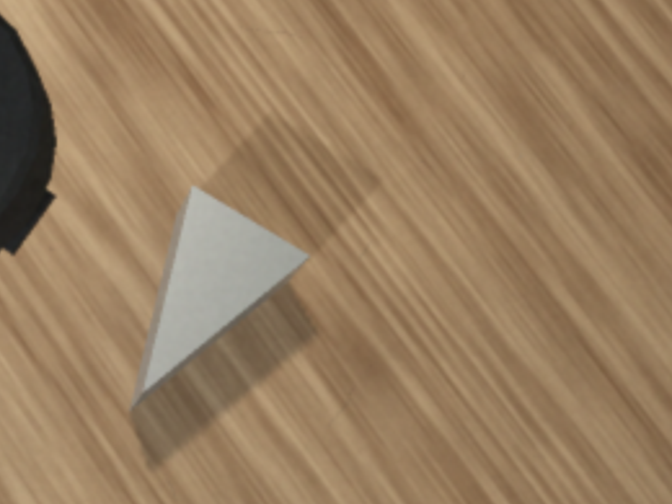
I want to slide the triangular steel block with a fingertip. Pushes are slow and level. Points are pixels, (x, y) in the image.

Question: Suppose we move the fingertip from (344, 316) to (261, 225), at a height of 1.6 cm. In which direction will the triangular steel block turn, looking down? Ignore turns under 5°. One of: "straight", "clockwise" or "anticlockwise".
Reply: anticlockwise
